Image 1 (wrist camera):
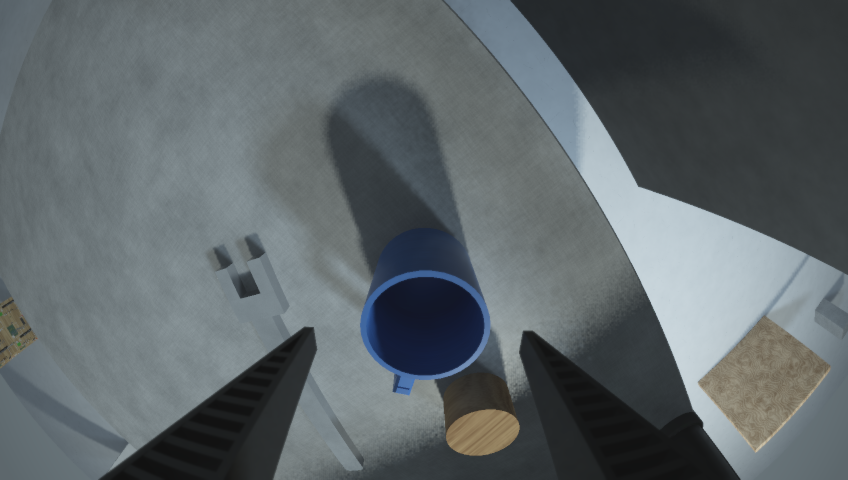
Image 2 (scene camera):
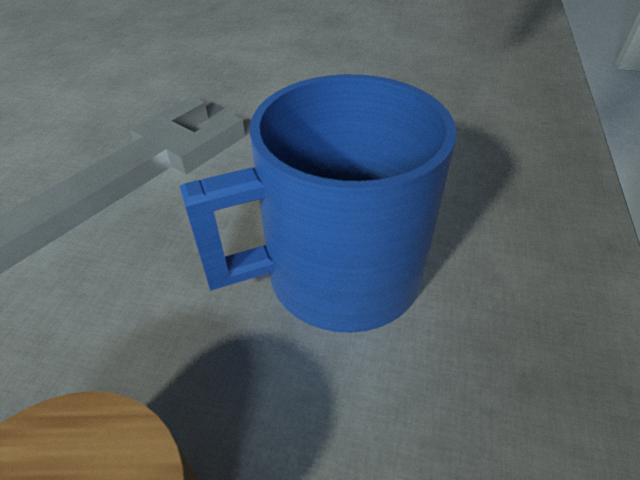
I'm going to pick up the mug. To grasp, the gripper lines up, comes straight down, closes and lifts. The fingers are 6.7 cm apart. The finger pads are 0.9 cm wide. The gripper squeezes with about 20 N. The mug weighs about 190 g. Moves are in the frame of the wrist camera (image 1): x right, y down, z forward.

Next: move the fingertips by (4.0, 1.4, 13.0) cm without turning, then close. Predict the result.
It's held firmly, and lifts cleanly.

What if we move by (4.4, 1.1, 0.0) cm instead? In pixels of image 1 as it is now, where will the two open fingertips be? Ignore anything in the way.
(451, 372) and (630, 358)

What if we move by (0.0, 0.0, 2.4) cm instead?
(334, 321) and (504, 324)
